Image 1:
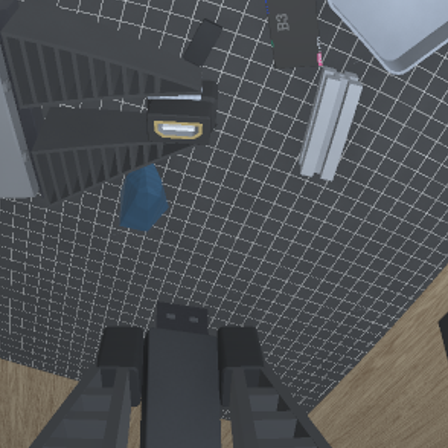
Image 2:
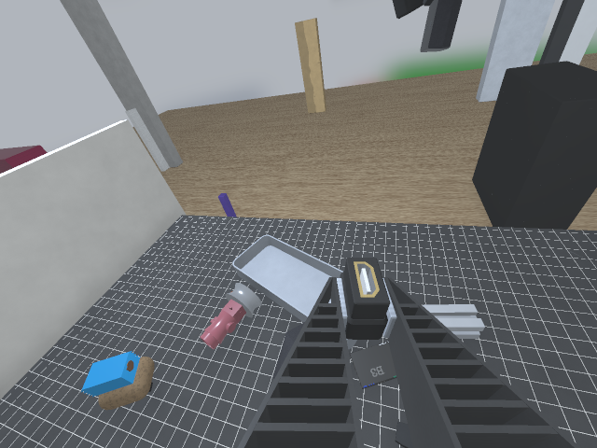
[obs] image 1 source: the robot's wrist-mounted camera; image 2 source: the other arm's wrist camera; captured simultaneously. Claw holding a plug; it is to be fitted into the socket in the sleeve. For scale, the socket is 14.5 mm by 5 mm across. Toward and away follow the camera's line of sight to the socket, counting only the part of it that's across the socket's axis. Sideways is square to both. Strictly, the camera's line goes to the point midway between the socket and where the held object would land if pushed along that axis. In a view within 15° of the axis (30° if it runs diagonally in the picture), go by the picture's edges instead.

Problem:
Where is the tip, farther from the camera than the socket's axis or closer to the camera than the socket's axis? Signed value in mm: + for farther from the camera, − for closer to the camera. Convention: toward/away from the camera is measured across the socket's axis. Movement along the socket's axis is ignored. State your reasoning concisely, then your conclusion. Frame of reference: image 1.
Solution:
Image 1: tip at x=180, y=308, socket at x=178, y=130
Image 2: tip at x=433, y=50, socket at x=366, y=278
Let g be the gap along the axis, d the offset away from image 1's camera, and s the offset to the right in image 1
s ≈ 9.0 mm
In image 1 it looks 46.1 mm out along the axis: 0.61 g + 0.79 d - 0.03 s = 46.1
In image 2 it looks 2.1 mm across the axis (right is positive): 0.96 d - 0.26 s = 2.1
Solving: g = 70.0 mm, d = 4.6 mm
=> 4.6
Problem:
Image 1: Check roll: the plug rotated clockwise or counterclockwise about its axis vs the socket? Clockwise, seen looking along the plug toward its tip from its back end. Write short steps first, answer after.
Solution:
Across its tip, its midline runs from x=155, y=304 to x=205, y=312
Matched to the socket, that would run from x=154, y=308 to x=206, y=308
So it's rolled about 15° clockwise
=> clockwise
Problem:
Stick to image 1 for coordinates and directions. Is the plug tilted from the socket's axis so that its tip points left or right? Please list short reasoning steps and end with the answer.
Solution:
Tip at x=180, y=308
30 mm back along its center line: x=180, y=413
If it were straight, that would be at x=166, y=413
The difference has a component of 13.3 px right
At about 4.13 px/mm, that's 13.3 / 4.13 = 3.2 mm
Its back end leans asin(3.2 / 30) = 6° that way, so its tip points left
=> left
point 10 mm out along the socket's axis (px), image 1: x=174, y=147
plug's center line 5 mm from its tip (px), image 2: x=440, y=21
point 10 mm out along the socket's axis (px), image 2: x=371, y=260
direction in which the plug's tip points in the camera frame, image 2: [0.00, 0.84, 0.54]
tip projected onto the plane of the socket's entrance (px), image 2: x=376, y=261
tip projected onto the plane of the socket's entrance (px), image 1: x=201, y=144
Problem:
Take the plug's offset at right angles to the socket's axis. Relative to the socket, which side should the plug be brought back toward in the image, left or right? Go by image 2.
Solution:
Left
